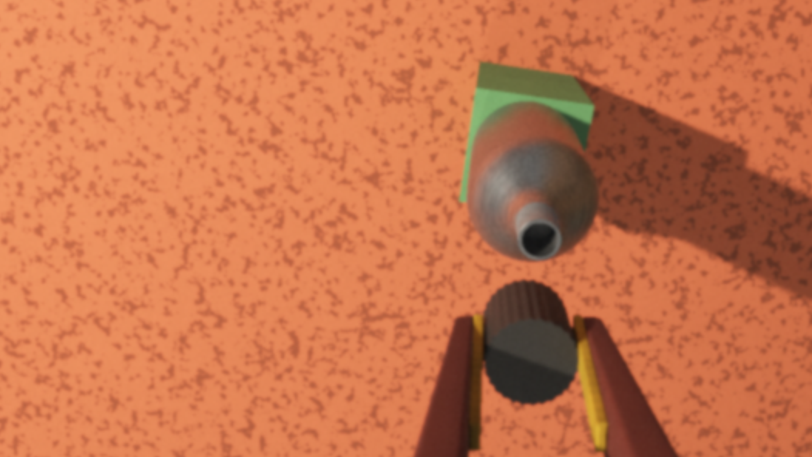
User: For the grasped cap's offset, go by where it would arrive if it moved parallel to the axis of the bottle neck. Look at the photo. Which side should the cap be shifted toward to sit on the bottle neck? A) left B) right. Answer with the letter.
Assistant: B
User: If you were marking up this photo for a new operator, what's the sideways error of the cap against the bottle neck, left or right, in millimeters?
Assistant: Left, 6 mm
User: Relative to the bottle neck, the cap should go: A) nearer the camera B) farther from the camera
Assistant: B
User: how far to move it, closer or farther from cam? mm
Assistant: farther, 8 mm
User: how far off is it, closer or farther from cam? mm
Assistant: closer, 8 mm
